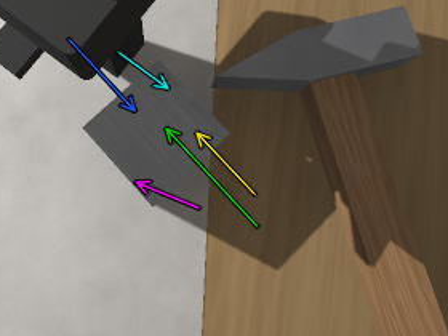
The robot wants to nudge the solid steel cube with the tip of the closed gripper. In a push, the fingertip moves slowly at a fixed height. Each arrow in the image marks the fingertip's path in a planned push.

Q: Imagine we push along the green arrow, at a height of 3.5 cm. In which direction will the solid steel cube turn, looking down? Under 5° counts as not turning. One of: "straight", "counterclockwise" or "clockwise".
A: counterclockwise
